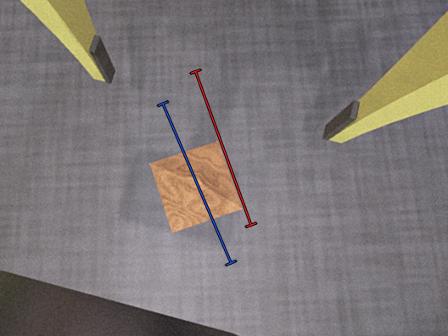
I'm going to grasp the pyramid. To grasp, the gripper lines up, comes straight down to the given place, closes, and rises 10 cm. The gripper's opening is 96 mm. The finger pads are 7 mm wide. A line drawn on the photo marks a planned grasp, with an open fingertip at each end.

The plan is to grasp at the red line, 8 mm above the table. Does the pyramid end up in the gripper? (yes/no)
no
